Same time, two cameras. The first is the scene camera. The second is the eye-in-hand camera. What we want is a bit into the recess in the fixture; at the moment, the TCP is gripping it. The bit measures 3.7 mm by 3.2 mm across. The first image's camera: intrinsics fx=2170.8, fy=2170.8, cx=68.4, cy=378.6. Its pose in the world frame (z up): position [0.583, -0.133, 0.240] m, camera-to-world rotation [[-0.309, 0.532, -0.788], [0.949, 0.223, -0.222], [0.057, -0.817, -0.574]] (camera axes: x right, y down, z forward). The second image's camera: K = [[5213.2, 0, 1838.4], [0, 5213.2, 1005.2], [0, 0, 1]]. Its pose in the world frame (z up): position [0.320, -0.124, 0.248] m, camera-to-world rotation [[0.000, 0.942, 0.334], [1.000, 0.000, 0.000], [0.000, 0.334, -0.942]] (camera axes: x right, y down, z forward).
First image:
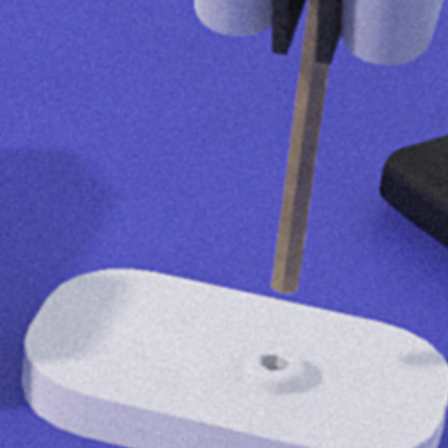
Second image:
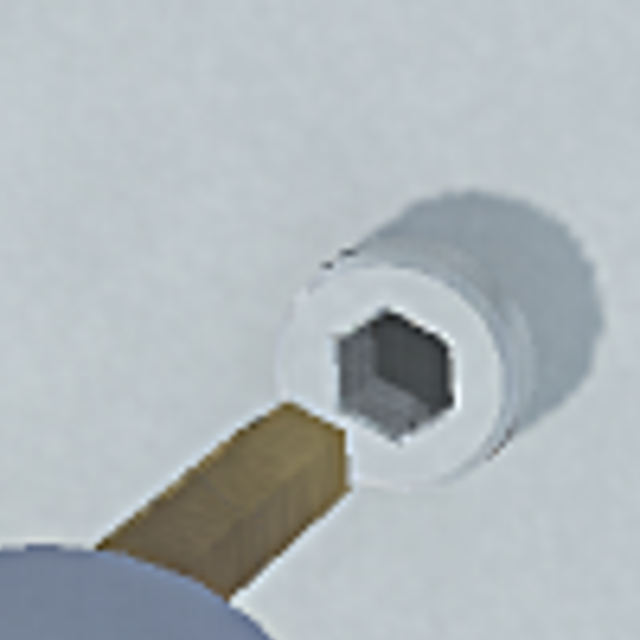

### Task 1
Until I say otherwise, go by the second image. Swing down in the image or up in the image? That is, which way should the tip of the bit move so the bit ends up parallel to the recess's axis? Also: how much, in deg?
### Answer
0°
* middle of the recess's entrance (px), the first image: (274, 361)
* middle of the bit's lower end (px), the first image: (284, 287)
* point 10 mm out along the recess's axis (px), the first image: (283, 295)
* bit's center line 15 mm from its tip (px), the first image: (298, 183)
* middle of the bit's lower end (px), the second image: (296, 458)
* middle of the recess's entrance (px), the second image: (393, 375)
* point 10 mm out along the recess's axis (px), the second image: (305, 448)
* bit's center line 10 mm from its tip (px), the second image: (196, 544)
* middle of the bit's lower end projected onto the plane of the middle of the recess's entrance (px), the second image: (395, 375)
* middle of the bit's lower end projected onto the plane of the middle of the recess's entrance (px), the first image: (274, 361)
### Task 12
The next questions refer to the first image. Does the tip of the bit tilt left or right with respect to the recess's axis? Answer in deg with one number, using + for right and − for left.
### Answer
0
